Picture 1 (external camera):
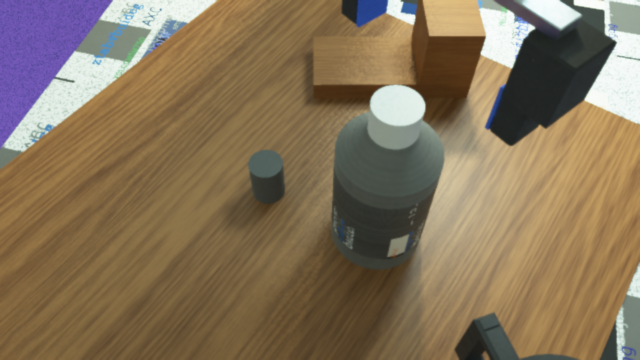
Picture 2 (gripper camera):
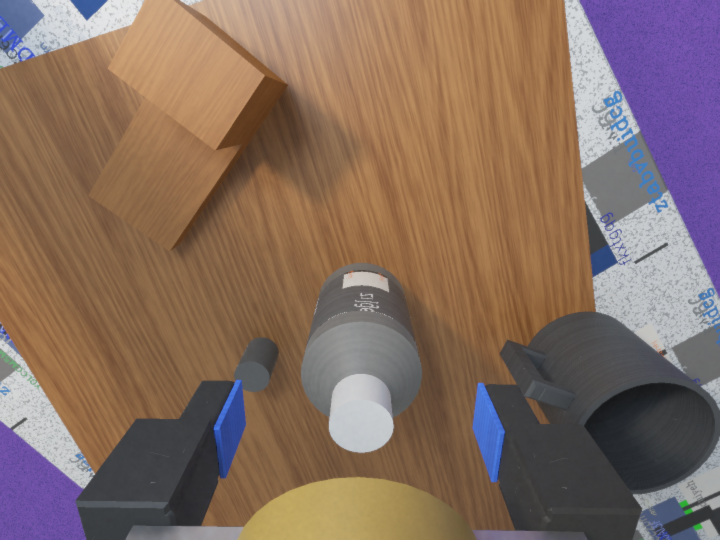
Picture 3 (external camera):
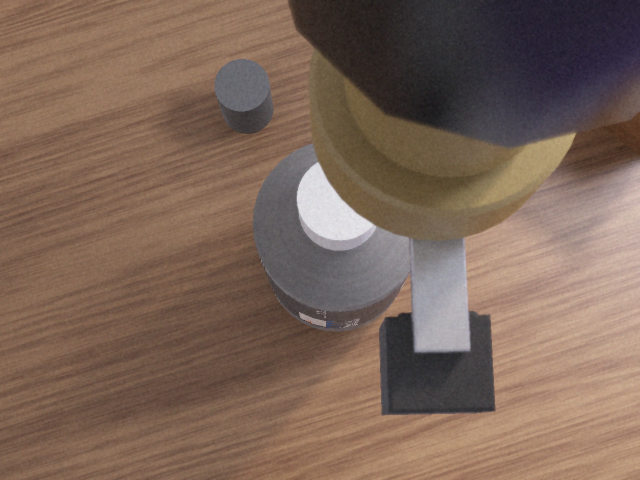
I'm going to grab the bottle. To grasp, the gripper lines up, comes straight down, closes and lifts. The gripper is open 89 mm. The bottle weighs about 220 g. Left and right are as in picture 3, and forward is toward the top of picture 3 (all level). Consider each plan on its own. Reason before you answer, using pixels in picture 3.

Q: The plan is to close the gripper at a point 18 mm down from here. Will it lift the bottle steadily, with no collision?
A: Open fingertips: (401, 69) and (411, 332)
Their height above the table: 124 mm
Way in: clear.
The fingers overlap it by 4 mm from their tips.
They meet a corner or a slope.
That's too steep for friction to hold.
Answer: No

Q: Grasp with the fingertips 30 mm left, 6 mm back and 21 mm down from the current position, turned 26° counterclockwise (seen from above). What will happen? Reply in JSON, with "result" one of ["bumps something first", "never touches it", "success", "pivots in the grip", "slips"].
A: Open fingertips: (254, 104) and (378, 336)
Their height above the table: 121 mm
Way in: clear.
The fingers overlap it by 7 mm from their tips.
Width at the pads: 27 mm
Once gripped, the pads press on it head-on.
Weight: about 220 g
Center of mass: (337, 240), 7 mm horizontally from the middle of where it's gripped
The pads can hold that.
Answer: {"result": "success"}

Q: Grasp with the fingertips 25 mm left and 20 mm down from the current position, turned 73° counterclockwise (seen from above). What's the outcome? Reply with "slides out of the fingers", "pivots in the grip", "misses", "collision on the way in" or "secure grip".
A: Open fingertips: (204, 162) and (462, 232)
Their height above the table: 122 mm
Way in: clear.
The fingers overlap it by 6 mm from their tips.
Width at the pads: 27 mm
Once gripped, the pads press on it head-on.
Weight: about 220 g
Center of mass: (337, 240), 0 mm horizontally from the middle of where it's gripped
The pads can hold that.
Answer: secure grip

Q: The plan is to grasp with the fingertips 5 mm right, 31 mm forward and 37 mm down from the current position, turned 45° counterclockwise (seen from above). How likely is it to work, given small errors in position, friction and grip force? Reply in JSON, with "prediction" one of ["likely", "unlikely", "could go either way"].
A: Open fingertips: (322, 42) and (507, 208)
Their height above the table: 105 mm
Way in: clear.
Between the pads: nothing. They close 15 mm to the side of it.
Answer: {"prediction": "unlikely"}

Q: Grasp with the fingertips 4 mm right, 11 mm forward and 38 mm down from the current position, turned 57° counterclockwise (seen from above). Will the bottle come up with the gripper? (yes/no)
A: Open fingertips: (304, 115) and (522, 242)
Their height above the table: 104 mm
Way in: clear.
The fingers overlap it by 24 mm from their tips.
They meet a corner or a slope.
That's too steep for friction to hold.
Answer: no
